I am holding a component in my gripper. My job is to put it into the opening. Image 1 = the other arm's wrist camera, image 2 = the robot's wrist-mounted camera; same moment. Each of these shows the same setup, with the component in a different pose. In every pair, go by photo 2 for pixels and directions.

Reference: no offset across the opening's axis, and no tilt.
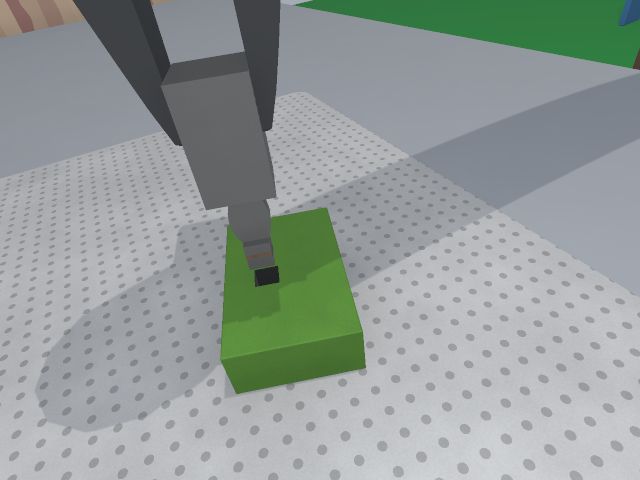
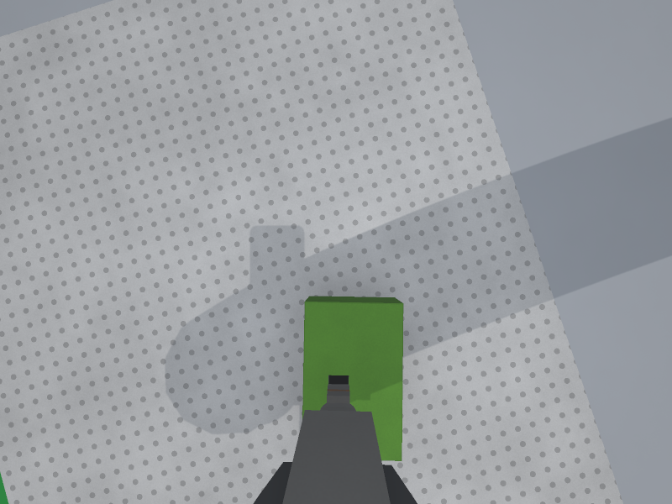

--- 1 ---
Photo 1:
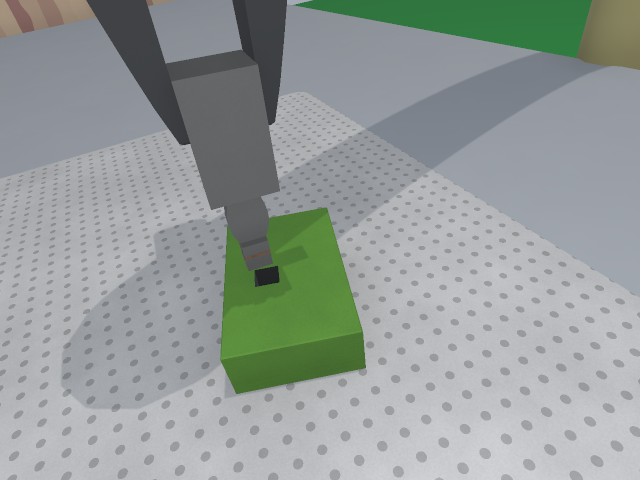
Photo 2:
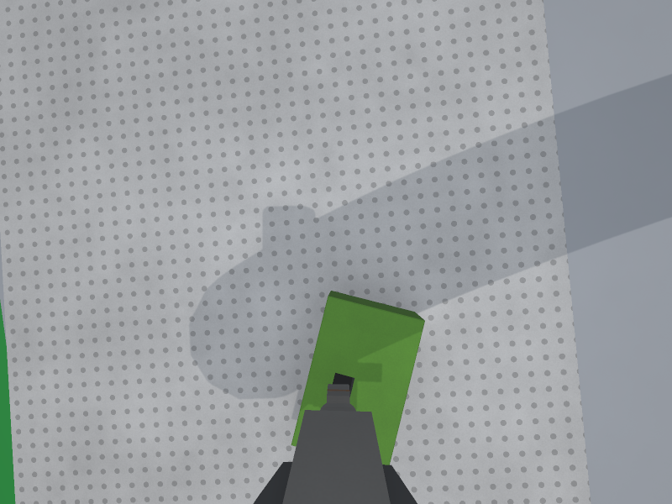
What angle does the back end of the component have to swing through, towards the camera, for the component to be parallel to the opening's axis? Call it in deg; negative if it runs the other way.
-1

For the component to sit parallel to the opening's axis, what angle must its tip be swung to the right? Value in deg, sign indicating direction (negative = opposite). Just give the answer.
2

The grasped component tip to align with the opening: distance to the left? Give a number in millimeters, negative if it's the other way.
-2

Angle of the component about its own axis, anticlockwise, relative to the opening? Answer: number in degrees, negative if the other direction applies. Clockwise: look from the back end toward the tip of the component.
13

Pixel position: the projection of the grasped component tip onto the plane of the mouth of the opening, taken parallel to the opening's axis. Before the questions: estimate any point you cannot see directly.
(339, 385)

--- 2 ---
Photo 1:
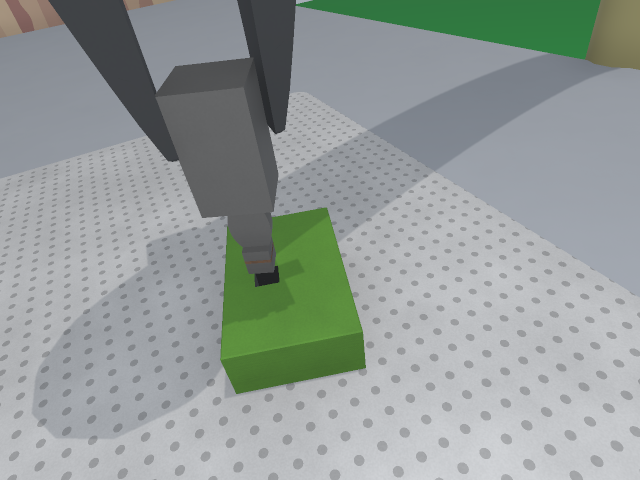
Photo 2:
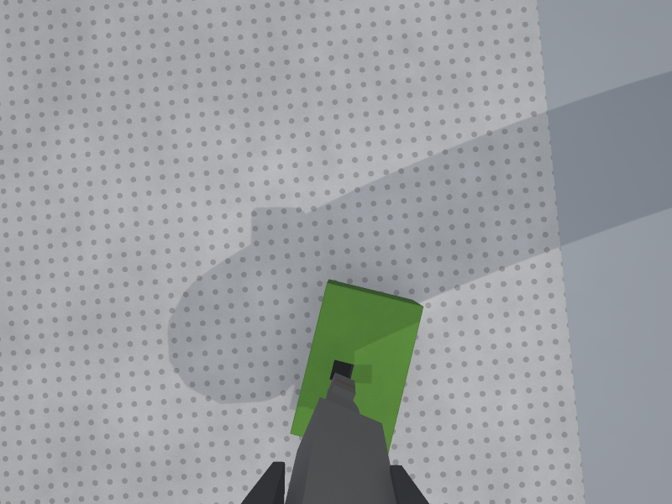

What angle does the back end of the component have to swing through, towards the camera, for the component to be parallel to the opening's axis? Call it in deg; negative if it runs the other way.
4

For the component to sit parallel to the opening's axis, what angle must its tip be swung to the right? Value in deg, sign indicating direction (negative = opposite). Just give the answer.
-1

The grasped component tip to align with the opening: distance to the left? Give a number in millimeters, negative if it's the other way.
0

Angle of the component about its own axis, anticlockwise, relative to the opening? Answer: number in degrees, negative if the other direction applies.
-9

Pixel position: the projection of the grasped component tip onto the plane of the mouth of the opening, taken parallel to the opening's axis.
(340, 377)

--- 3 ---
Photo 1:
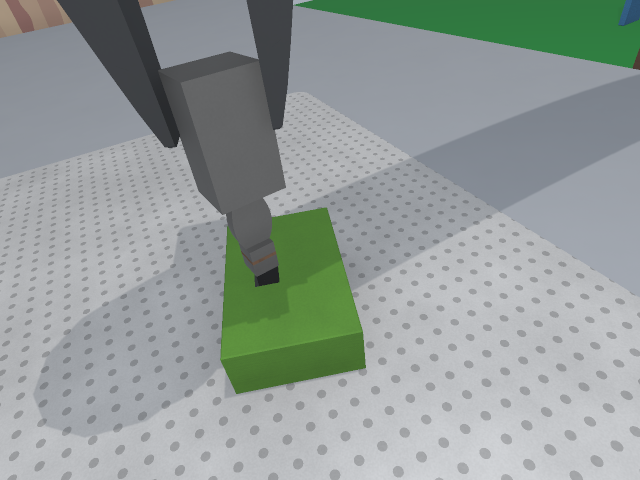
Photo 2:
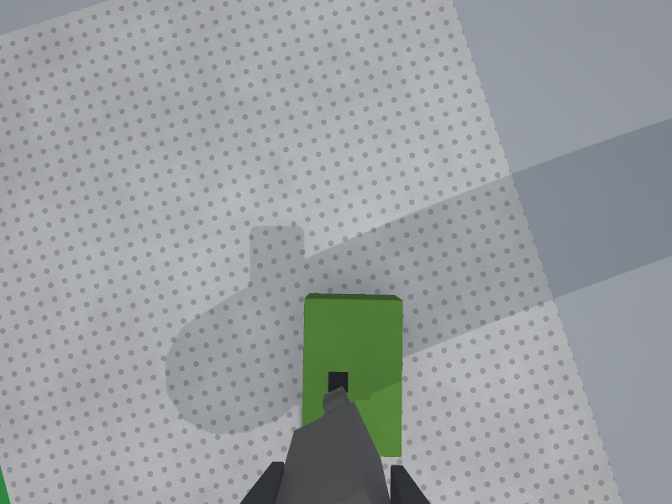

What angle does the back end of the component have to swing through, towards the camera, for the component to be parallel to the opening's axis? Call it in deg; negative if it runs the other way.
-3

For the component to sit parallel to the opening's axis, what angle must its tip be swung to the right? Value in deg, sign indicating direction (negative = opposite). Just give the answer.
0

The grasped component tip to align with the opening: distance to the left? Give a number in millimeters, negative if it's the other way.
0

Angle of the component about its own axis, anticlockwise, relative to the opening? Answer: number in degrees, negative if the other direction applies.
26

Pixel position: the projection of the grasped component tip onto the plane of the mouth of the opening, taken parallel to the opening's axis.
(337, 390)
